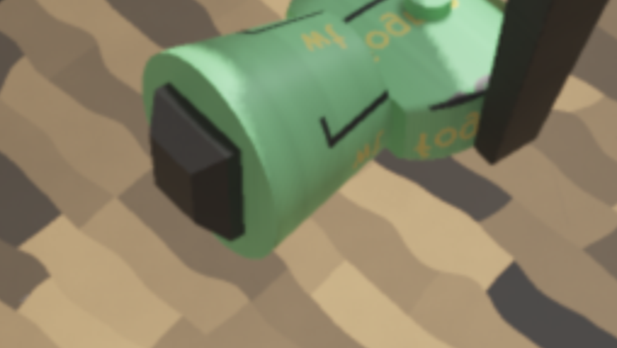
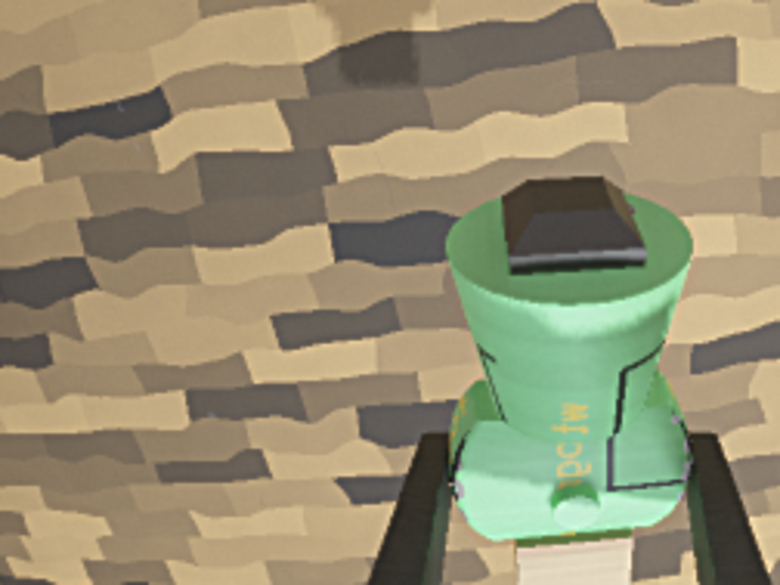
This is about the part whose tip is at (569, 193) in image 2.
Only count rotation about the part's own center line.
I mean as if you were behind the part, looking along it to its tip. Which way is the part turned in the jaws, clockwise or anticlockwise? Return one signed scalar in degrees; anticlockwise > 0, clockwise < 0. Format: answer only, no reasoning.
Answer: -7

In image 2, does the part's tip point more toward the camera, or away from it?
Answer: Toward

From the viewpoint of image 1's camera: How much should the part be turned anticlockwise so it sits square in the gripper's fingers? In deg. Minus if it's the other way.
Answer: -7

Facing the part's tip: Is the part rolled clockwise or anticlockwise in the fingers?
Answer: Anticlockwise
